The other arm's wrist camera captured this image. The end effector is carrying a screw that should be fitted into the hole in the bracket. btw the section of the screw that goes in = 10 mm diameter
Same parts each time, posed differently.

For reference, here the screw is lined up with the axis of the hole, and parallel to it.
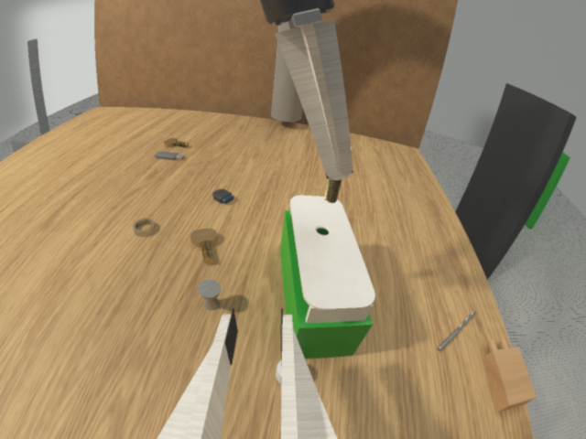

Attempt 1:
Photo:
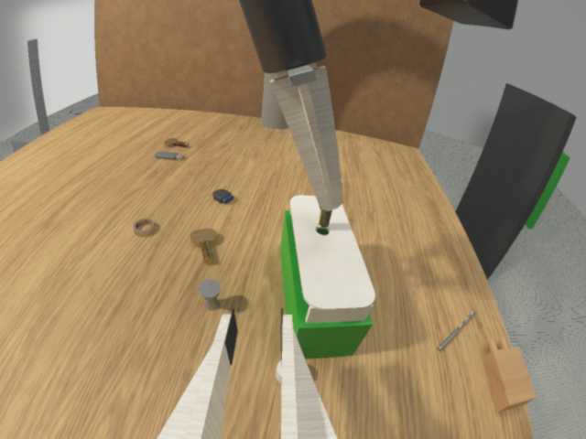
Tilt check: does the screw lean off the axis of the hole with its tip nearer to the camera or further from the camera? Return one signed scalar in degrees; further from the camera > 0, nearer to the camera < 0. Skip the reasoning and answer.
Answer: 0
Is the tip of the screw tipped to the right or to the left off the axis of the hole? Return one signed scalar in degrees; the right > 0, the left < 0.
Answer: 0
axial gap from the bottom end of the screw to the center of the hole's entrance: 2.8 mm

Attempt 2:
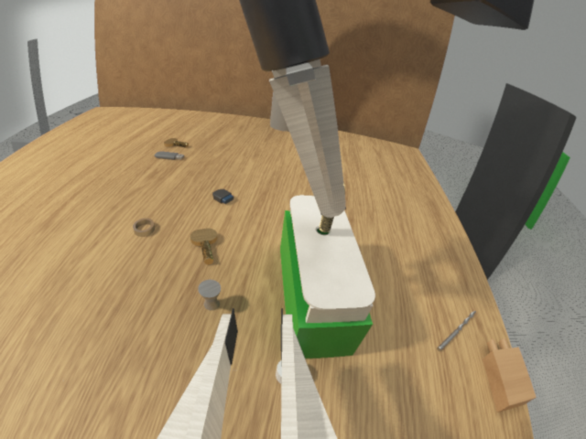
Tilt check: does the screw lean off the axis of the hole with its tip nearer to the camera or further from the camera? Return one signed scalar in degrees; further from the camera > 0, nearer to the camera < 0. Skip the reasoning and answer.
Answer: 5
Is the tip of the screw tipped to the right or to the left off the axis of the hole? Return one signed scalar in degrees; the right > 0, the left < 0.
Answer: -1
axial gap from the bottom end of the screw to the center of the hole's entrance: 4.6 mm

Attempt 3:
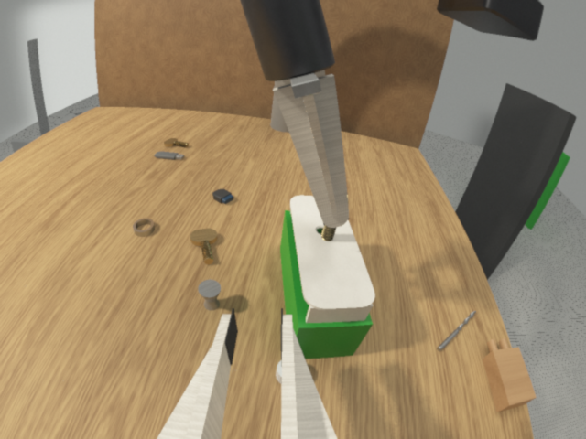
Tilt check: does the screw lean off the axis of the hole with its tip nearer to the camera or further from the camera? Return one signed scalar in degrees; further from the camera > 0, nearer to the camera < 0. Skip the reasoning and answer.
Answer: 4
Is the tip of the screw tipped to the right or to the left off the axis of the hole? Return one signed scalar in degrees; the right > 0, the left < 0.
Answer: -1
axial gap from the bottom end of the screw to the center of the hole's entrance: 0.5 mm

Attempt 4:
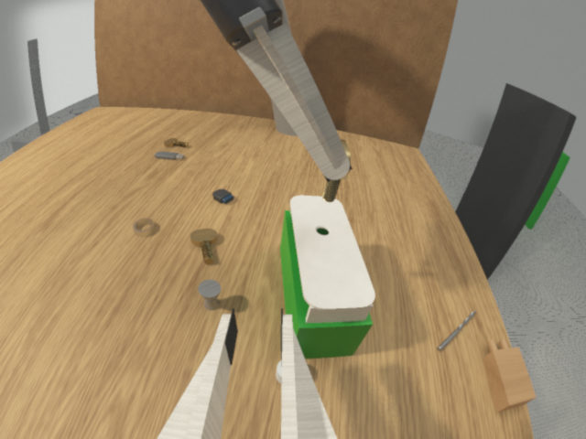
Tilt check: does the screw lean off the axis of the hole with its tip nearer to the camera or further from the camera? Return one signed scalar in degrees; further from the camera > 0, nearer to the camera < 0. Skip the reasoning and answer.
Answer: 12
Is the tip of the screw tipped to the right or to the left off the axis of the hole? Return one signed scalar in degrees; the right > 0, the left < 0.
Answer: -2
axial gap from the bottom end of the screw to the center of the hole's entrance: 29.9 mm

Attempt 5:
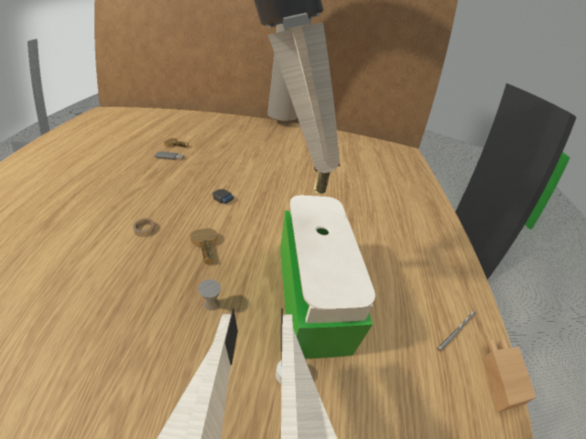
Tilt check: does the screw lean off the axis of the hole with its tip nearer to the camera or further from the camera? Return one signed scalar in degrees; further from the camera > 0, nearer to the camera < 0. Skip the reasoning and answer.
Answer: 4
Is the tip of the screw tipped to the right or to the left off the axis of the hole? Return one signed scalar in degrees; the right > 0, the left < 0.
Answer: -1
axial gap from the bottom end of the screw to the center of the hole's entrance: 27.4 mm

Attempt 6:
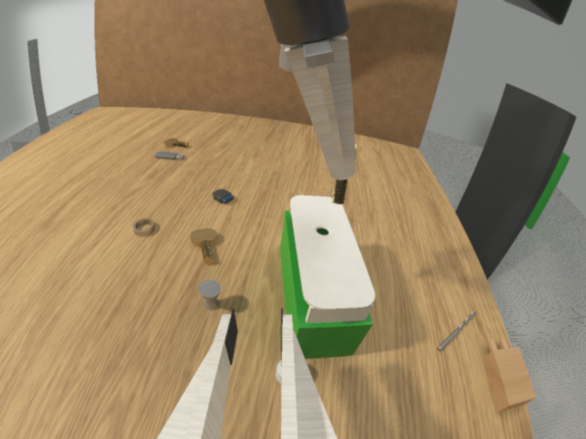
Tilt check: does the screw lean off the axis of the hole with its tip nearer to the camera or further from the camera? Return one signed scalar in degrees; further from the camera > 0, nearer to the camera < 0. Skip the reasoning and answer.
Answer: -14
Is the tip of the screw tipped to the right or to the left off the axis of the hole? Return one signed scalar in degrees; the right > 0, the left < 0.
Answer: 4
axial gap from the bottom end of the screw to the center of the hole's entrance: 28.4 mm
